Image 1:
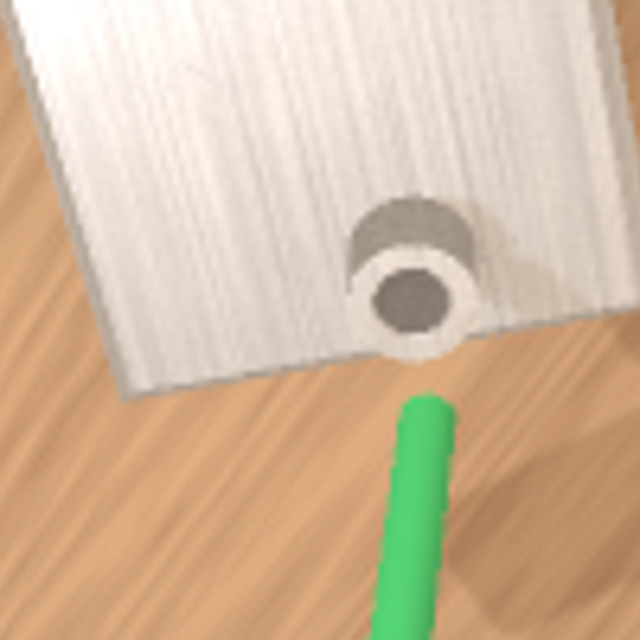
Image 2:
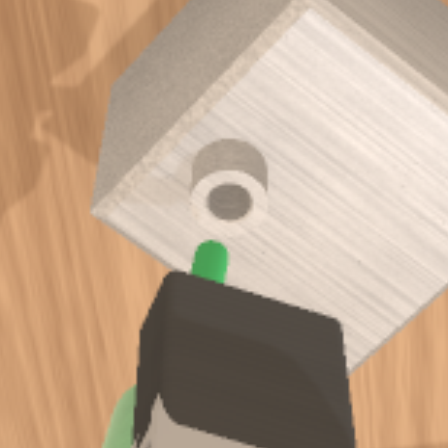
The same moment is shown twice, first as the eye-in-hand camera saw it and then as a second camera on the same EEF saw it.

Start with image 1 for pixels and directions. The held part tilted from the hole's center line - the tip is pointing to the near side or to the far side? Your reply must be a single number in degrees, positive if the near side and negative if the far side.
12

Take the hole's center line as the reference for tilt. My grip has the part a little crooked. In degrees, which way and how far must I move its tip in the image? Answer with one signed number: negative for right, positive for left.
5°

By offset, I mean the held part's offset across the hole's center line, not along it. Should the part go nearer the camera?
Yes
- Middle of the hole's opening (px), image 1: (412, 303)
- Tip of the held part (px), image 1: (428, 413)
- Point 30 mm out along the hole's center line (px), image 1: (412, 490)
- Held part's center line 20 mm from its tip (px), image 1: (406, 590)
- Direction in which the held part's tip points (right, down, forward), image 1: [0.15, -0.70, 0.70]
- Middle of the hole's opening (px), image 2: (229, 203)
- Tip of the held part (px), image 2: (211, 255)
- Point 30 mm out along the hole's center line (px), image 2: (228, 325)
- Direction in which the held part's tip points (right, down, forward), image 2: [0.12, -0.22, 0.97]
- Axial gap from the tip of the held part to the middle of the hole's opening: 15.0 mm
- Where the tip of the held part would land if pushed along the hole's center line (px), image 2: (213, 198)
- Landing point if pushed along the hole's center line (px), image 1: (427, 324)

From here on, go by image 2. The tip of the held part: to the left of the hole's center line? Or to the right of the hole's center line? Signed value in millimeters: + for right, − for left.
-2.4
